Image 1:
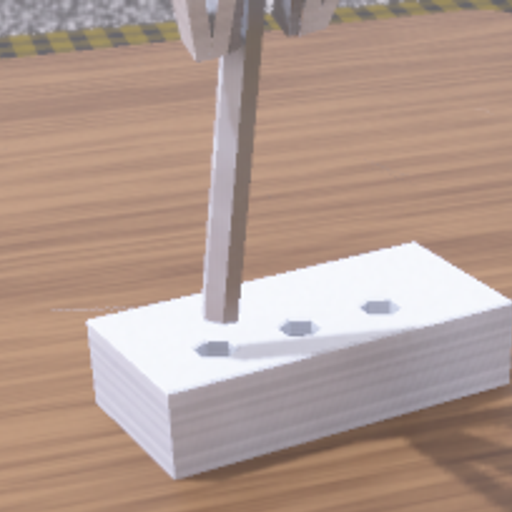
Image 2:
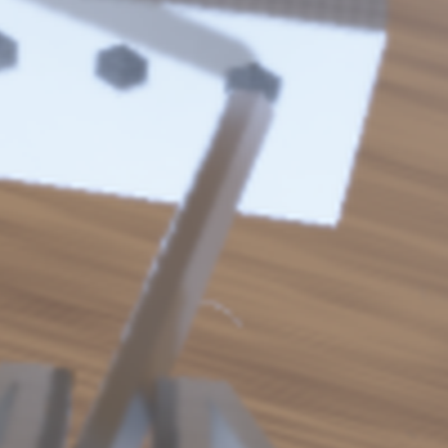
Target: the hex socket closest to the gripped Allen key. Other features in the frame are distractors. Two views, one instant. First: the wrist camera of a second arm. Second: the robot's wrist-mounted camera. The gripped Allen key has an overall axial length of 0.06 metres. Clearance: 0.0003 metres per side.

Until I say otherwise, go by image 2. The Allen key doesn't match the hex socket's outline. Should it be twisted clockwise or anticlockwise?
anticlockwise
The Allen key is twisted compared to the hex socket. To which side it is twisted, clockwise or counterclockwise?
Clockwise
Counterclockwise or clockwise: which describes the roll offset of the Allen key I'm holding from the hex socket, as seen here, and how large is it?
Clockwise, 18°.
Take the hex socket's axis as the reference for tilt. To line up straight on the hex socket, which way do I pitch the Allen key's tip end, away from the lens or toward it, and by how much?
Away from the lens, 4°
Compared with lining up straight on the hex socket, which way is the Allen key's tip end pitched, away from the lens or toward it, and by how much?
Toward the lens, 4°
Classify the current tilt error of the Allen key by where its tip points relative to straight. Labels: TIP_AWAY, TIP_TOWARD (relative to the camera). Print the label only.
TIP_TOWARD
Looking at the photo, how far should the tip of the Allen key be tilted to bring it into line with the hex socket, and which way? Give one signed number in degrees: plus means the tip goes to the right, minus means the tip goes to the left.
-11°
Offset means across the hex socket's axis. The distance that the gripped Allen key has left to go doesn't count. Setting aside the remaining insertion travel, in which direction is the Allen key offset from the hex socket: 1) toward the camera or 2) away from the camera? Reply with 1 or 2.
1
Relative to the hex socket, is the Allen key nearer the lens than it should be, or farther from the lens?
Nearer
